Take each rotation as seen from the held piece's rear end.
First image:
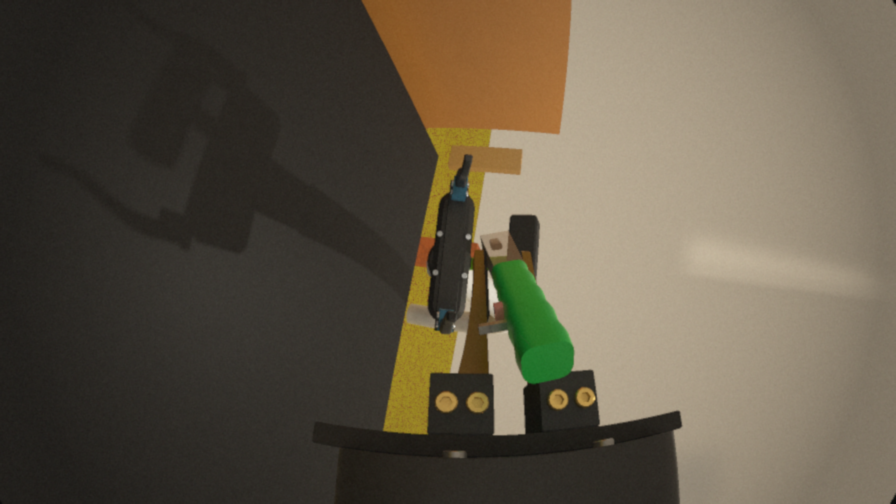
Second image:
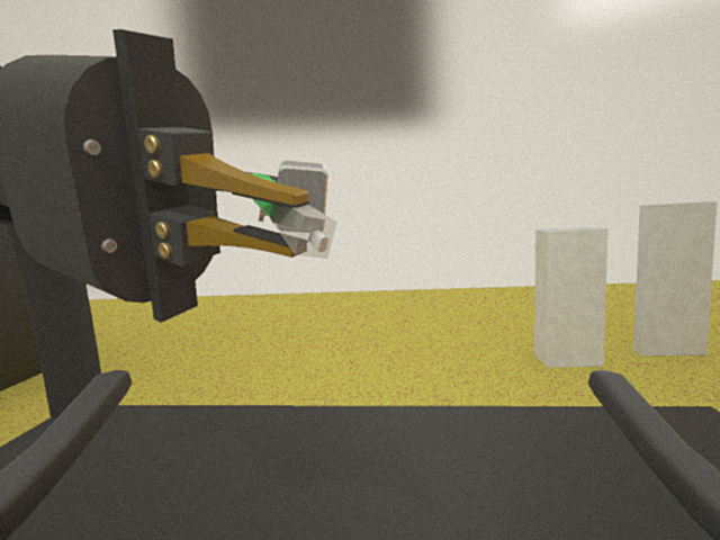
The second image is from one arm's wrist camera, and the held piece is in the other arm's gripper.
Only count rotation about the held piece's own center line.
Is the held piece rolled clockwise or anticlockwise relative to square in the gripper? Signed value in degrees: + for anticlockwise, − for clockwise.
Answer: +13
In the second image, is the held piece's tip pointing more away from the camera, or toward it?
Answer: toward
